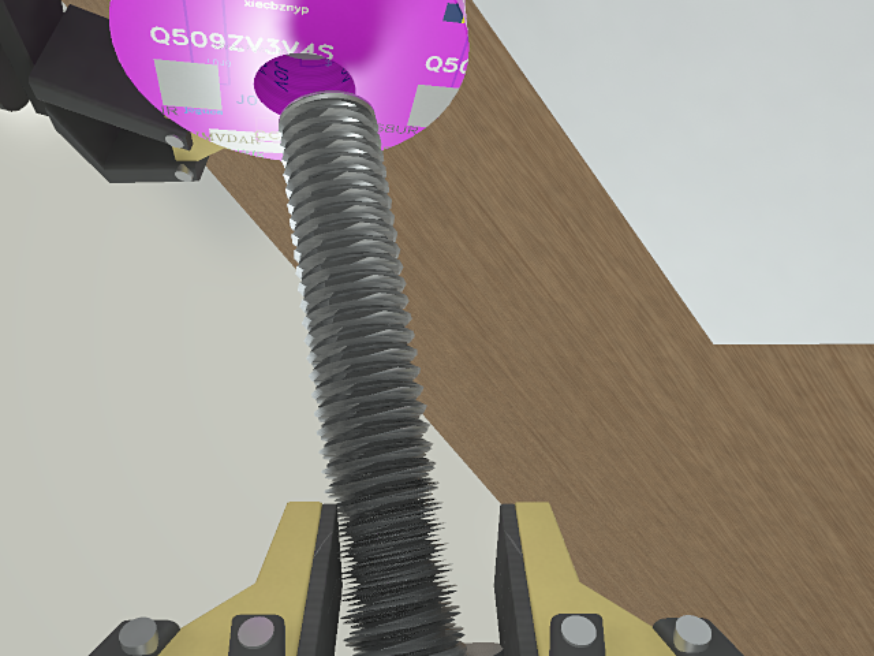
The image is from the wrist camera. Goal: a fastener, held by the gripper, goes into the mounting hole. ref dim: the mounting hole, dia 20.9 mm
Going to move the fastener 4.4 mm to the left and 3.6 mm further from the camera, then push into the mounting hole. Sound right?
No. Swing the fastener's back end 7 degrees to the left and 4 degrees nearer to the camera, pivoting on its tip. Then make that move, and guide it straight in.
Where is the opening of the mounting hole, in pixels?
(305, 89)
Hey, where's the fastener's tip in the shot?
(327, 118)
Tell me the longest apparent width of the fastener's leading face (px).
91
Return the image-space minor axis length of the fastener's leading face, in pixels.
53
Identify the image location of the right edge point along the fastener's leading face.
(371, 115)
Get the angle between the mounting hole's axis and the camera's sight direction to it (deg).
50
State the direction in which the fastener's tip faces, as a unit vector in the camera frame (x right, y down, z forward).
[-0.17, -0.94, 0.29]
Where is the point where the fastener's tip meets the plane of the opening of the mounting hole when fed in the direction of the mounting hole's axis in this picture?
(326, 78)
